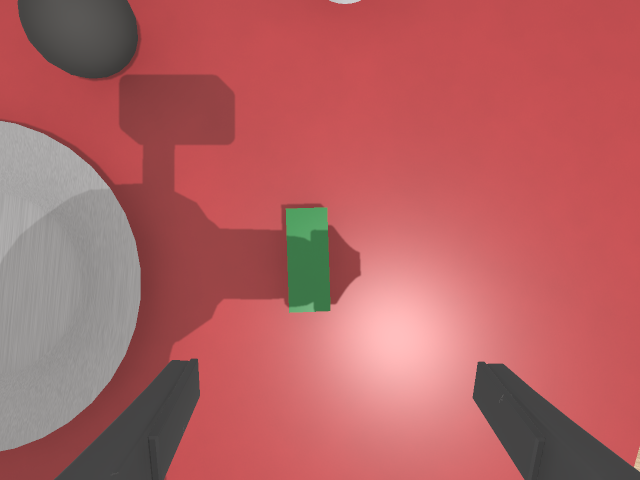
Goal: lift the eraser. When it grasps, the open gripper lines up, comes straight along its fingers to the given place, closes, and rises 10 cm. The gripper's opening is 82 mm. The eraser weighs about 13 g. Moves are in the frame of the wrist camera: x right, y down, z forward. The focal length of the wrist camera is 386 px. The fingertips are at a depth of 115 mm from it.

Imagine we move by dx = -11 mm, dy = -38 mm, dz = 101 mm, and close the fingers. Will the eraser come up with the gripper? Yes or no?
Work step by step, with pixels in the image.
Open fingertips: [235, 243] and [382, 246]
Their height above the table: 10 mm
Way in: clear.
The fingers overlap it by 4 mm from their tips.
Width at the pads: 22 mm
Once gripped, the pads press on it head-on.
Weight: about 13 g
Center of mass: [308, 259]
The pads can hold that.
Answer: Yes

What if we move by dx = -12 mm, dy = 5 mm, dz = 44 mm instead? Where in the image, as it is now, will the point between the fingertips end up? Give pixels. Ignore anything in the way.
[303, 353]

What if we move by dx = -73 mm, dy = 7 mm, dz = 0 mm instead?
[93, 400]

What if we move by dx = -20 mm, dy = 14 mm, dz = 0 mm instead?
[271, 424]

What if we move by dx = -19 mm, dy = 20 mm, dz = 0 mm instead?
[274, 445]

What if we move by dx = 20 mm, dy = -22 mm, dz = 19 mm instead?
[394, 295]

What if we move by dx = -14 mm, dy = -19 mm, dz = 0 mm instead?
[292, 313]

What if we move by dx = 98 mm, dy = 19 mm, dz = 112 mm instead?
[495, 341]

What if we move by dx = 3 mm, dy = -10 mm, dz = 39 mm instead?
[342, 317]
